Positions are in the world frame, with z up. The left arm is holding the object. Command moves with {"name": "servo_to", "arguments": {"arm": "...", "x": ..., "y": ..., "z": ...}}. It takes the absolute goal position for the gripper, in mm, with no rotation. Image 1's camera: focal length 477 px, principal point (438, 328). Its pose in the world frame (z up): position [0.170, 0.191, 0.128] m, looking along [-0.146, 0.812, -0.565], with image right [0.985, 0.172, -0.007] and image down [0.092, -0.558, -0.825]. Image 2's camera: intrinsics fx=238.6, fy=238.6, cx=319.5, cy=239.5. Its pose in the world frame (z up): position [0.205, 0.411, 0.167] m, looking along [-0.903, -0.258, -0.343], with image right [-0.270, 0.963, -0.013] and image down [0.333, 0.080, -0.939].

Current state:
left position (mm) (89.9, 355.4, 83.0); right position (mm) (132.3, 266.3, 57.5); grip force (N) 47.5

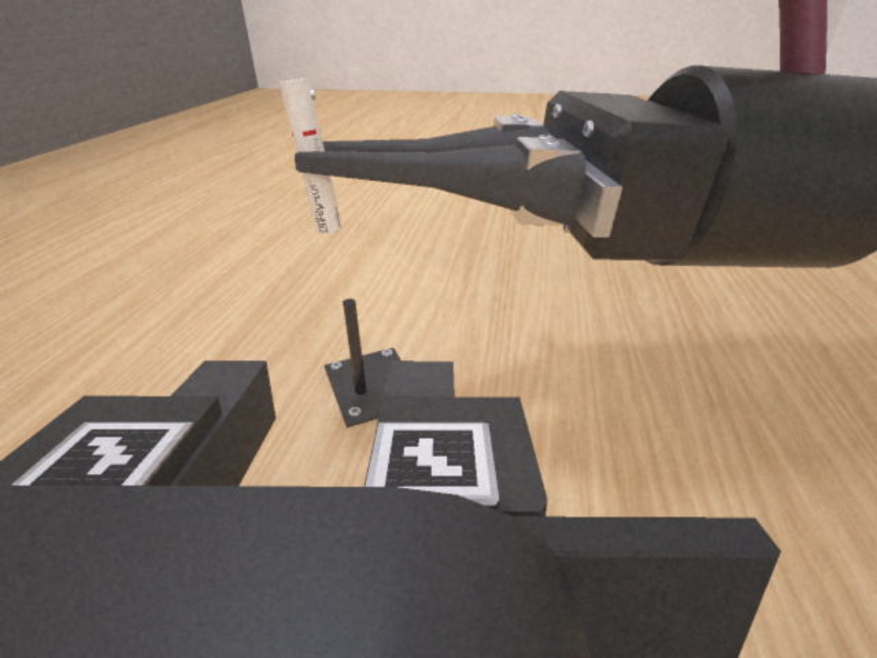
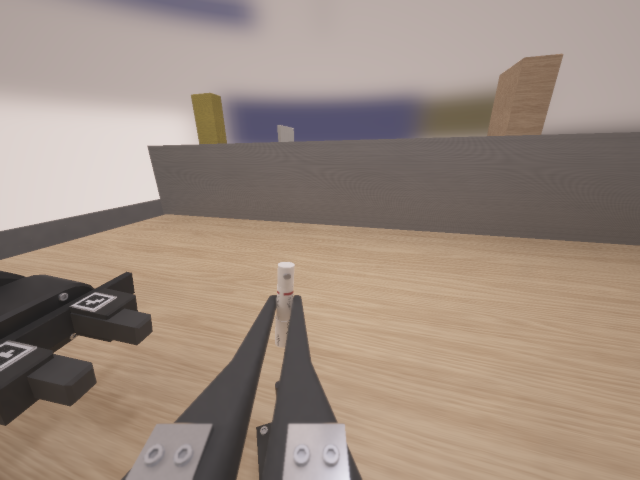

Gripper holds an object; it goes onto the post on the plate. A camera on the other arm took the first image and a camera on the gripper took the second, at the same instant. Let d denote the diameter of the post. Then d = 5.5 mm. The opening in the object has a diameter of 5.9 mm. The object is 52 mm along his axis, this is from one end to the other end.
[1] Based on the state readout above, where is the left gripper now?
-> (89.9, 355.4, 83.0)
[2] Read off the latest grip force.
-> 47.5 N
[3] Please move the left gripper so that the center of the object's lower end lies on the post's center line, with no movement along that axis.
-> {"name": "servo_to", "arguments": {"arm": "left", "x": 95.2, "y": 352.6, "z": 83.0}}
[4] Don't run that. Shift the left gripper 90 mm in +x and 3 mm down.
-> {"name": "servo_to", "arguments": {"arm": "left", "x": 179.9, "y": 355.4, "z": 80.0}}
